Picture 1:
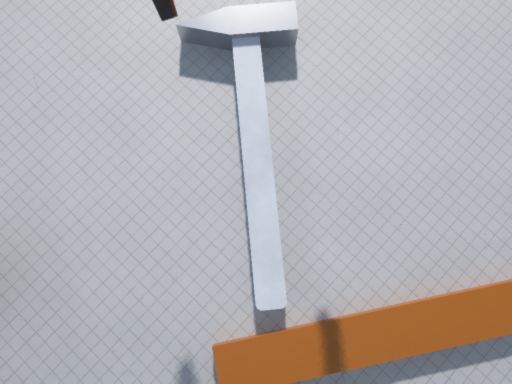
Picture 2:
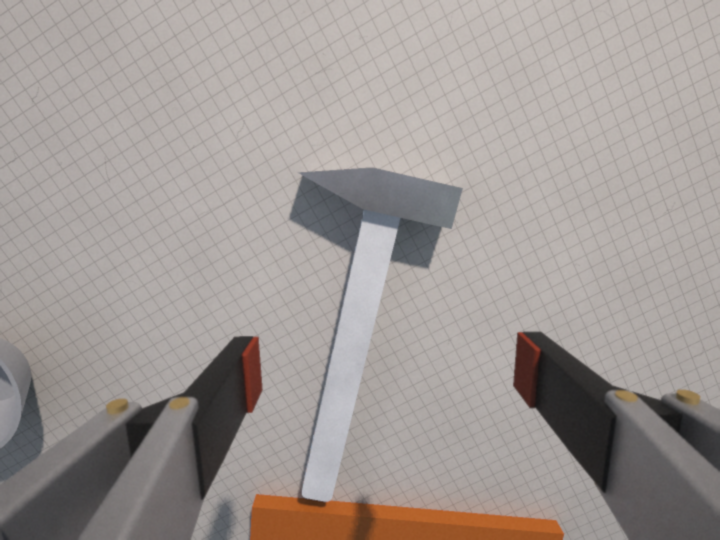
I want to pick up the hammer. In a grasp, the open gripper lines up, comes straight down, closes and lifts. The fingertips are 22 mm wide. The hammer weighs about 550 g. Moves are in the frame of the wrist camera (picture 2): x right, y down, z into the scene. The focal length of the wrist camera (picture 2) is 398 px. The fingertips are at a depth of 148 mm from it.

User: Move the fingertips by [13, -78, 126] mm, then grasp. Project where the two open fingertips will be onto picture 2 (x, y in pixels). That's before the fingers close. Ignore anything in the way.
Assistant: [324, 206] and [461, 204]

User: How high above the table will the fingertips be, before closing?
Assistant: 13 mm

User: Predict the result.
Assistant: It's held firmly, and lifts cleanly.

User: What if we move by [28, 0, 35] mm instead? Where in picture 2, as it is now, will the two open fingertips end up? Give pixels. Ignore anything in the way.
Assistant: [340, 345] and [546, 342]

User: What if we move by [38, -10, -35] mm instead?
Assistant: [363, 356] and [695, 351]

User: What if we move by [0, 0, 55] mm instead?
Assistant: [287, 338] and [472, 335]

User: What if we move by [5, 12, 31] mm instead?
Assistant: [289, 374] and [499, 370]
